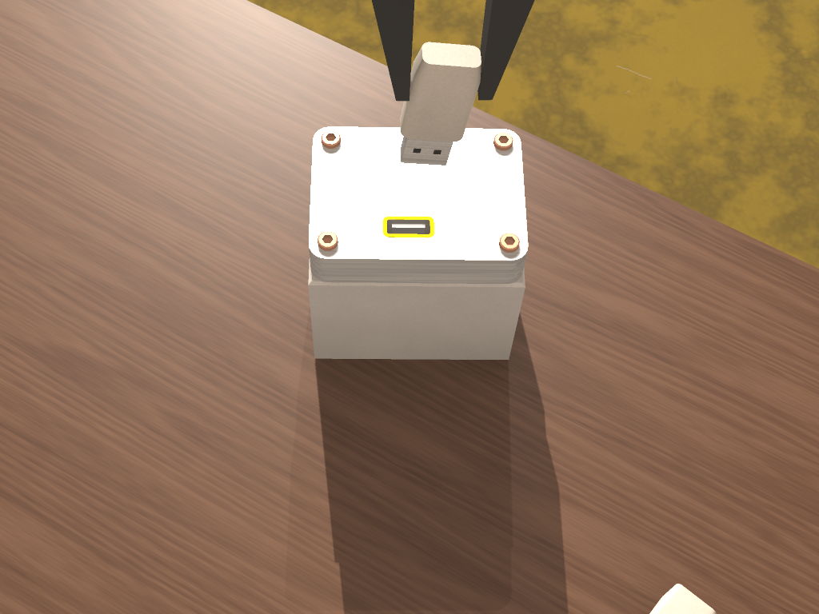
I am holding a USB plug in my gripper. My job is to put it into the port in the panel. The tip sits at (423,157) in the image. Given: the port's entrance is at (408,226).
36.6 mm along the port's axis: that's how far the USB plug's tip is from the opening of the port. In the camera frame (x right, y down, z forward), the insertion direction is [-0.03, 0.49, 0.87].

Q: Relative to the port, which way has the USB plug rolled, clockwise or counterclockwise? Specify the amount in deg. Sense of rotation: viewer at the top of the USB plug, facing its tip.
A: Counterclockwise, 2°

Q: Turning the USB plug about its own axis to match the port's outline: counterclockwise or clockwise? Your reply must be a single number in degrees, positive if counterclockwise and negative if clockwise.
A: -2

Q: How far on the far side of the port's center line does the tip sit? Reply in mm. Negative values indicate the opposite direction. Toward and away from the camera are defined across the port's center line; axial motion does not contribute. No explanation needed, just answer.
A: -2

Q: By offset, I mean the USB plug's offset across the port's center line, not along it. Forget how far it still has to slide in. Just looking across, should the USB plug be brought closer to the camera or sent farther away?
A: farther away

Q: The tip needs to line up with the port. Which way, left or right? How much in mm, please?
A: Left, 3 mm

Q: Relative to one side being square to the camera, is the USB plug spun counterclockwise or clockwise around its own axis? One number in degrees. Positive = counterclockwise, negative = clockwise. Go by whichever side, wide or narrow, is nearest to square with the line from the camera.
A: 15

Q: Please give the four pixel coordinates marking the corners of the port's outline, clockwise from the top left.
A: (387,219), (429,220), (430,234), (387,233)

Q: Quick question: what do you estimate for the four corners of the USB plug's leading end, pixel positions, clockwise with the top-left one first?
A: (400,149), (445,152), (446,166), (400,163)

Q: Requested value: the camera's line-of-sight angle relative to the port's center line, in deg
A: 34°

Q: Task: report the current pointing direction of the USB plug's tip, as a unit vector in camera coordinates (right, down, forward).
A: [-0.16, 0.49, 0.85]

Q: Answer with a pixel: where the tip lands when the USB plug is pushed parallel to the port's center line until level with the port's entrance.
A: (417,234)
